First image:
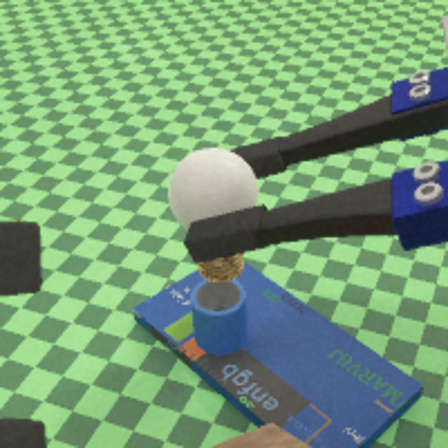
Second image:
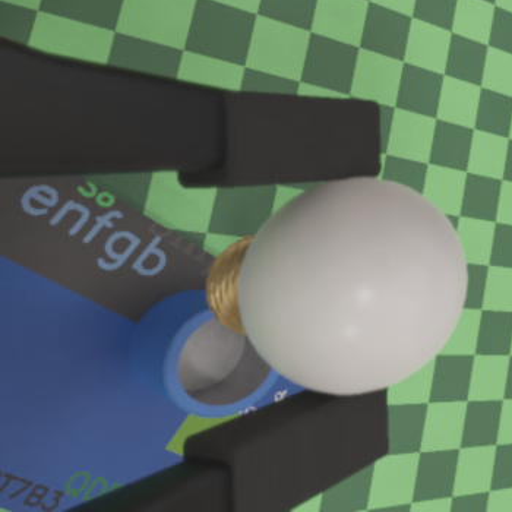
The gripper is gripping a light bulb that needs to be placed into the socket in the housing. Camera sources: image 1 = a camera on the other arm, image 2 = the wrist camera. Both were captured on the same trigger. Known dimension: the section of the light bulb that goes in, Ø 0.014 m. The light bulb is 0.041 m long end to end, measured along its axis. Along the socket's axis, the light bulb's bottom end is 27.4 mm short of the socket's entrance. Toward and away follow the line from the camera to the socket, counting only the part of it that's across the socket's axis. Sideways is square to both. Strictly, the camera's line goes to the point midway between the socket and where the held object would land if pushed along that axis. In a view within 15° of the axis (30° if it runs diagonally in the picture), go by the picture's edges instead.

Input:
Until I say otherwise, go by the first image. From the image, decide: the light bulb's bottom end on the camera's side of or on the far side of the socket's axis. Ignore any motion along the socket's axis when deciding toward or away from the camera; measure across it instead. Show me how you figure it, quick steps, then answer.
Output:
The first image: leading end at (221, 267), socket at (218, 295)
The second image: leading end at (257, 284), socket at (229, 358)
Let g be the gap along the axis, d the offset away from the first image's camera, and s the offset to the right in the first image
s ≈ 1.5 mm
In the first image it looks 8.1 mm out along the axis: 0.72 g + 0.69 d = 8.1
In the second image it looks -10.0 mm across the axis (down is positive): 0.67 d + 0.75 s = -10.0
Solving: g = 27.2 mm, d = -16.6 mm
Final answer: camera's side
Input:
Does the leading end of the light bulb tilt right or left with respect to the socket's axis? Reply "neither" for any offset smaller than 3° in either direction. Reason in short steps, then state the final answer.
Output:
Leading end at (221, 267)
30 mm back along its center line: (213, 191)
If it were straight, that would be at (215, 184)
The difference has a component of 2.5 px left
At about 3.74 px/mm, that's 2.5 / 3.74 = 0.7 mm
Its rear end leans asin(0.7 / 30) = 1° that way, so its leading end points right
Final answer: neither
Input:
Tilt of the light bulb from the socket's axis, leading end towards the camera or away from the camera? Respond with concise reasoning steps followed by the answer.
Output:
If it were straight, the light bulb would be seen about 48° from end-on
It's seen about 43° from end-on
Its rear end leans 48 - 43 = 5° towards the camera, so its leading end points away from the camera
Final answer: away
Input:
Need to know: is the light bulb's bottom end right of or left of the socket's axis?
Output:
right
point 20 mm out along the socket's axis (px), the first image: (214, 250)
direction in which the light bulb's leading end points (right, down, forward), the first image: [0.00, 0.72, 0.69]
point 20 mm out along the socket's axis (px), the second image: (278, 379)
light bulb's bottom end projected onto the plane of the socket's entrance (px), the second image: (190, 268)
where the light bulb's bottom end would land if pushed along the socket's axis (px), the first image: (225, 330)
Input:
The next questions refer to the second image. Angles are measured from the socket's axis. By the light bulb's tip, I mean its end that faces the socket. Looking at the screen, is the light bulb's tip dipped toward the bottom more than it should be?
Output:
Yes
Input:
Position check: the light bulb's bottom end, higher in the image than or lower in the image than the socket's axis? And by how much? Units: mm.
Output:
11.3 mm higher
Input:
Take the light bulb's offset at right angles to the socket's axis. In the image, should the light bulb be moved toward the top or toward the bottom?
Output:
Bottom
